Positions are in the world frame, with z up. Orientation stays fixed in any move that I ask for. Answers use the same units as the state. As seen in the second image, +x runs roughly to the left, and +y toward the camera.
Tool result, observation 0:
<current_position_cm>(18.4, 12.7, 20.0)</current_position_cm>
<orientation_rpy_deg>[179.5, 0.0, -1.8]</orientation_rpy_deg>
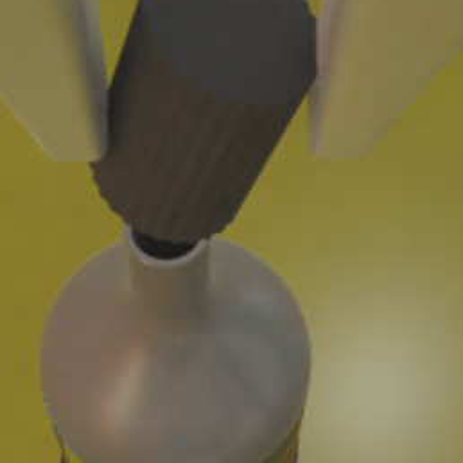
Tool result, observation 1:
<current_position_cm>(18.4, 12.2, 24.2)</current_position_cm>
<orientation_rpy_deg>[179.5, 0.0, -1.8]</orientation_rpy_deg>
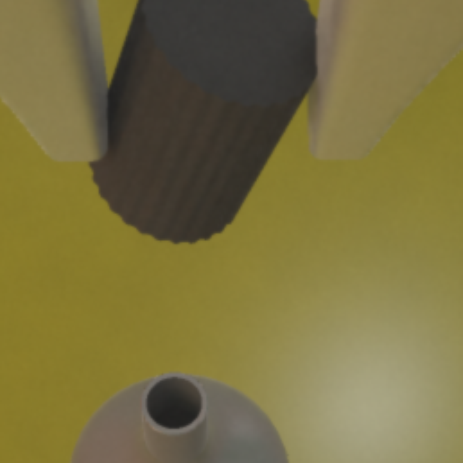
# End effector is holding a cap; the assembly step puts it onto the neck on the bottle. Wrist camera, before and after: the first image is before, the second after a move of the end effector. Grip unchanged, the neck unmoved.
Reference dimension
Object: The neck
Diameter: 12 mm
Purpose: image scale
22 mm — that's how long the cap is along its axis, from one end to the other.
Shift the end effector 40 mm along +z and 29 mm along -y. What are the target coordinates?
(18.4, 9.3, 28.2)

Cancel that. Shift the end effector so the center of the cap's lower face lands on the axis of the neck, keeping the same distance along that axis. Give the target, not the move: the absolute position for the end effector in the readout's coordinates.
(18.5, 12.2, 24.2)
